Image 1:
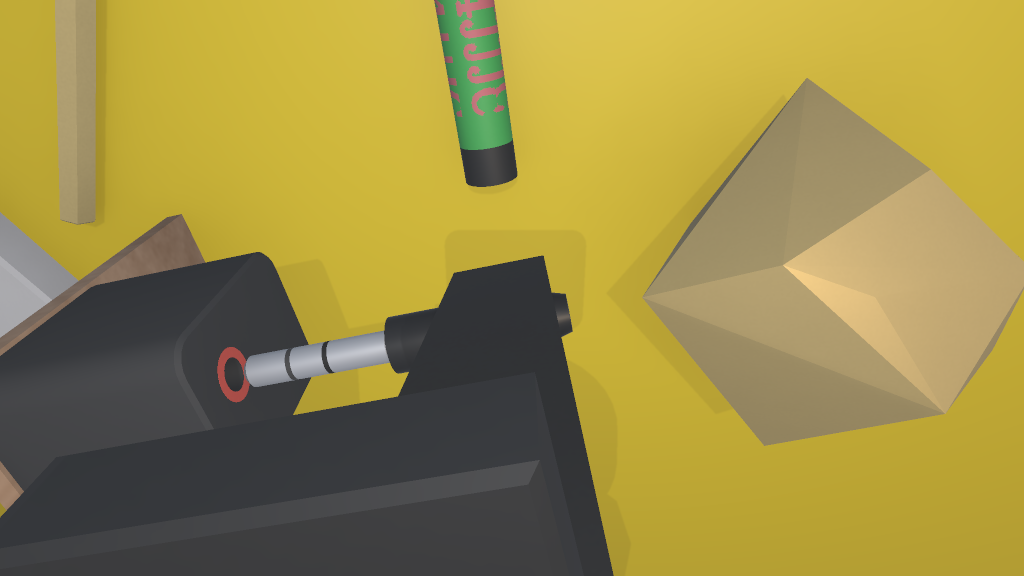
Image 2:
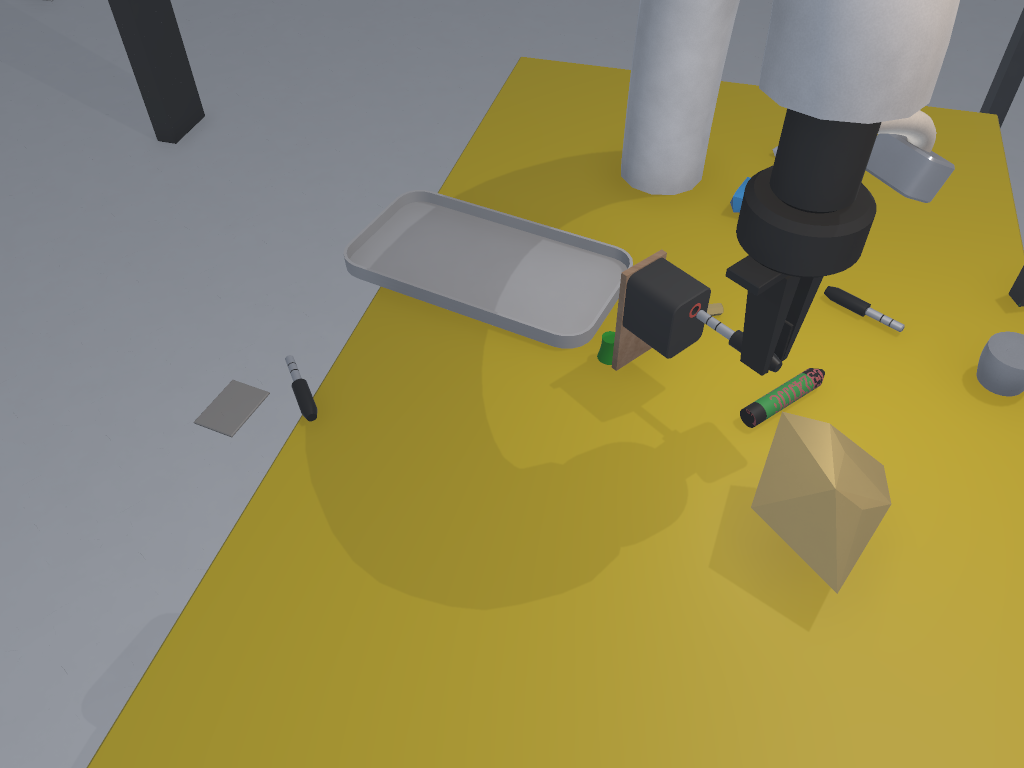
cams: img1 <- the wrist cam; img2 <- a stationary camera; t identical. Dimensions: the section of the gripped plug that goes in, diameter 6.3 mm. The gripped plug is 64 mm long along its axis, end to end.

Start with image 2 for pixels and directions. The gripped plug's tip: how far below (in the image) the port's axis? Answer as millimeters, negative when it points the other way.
+0.3
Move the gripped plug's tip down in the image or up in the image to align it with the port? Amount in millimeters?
0.3 mm up
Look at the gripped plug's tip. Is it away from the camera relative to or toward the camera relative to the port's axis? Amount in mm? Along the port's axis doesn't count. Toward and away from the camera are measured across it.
0.1 mm toward
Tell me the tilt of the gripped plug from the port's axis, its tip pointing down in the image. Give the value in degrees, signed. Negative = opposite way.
0
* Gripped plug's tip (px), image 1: (250, 372)
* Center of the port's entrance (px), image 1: (234, 374)
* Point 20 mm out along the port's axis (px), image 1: (329, 356)
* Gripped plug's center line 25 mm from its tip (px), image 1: (369, 349)
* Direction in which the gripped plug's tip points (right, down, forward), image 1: [-0.98, 0.19, 0.10]
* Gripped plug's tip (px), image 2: (698, 313)
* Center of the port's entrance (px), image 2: (695, 310)
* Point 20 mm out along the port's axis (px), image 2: (718, 326)
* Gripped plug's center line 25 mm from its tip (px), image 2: (728, 333)
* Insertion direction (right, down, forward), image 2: [-0.64, -0.56, 0.54]
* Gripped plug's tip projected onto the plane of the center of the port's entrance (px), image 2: (694, 310)
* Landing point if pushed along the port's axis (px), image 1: (235, 374)
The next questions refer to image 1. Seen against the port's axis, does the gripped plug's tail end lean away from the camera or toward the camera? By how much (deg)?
0°
